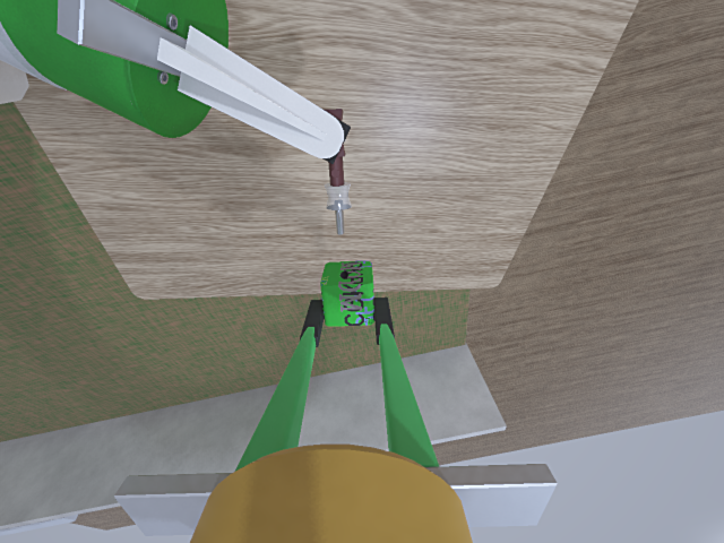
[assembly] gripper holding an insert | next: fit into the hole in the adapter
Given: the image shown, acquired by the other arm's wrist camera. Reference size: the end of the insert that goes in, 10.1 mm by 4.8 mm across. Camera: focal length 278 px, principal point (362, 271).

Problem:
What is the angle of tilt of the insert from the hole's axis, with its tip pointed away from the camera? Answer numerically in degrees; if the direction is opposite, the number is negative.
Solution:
0
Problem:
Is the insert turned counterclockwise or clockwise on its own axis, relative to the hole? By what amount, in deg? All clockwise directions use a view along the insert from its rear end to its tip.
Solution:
Hard to tell from this view: somewhere between 14° clockwise and 16° counterclockwise. A closer look or another angle would help.
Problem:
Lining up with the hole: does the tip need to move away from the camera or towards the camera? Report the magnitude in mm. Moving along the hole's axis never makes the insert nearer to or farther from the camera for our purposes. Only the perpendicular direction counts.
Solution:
Away, 2.9 mm
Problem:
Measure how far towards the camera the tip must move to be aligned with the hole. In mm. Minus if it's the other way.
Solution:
-2.9
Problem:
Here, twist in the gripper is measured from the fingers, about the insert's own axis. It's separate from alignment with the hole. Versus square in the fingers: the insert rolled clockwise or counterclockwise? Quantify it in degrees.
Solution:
Unclear from this view: somewhere between 16° clockwise and 15° counterclockwise. A closer look or another angle would help.
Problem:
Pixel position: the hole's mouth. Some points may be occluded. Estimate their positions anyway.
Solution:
(344, 274)
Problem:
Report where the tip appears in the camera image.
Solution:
(340, 232)
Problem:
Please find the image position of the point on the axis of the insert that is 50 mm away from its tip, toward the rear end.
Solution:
(333, 137)
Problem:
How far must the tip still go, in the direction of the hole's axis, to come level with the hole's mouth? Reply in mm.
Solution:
29.3 mm
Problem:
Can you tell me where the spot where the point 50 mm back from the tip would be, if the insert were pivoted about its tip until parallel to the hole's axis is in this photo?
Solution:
(333, 137)
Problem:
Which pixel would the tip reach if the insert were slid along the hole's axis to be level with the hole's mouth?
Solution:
(343, 276)
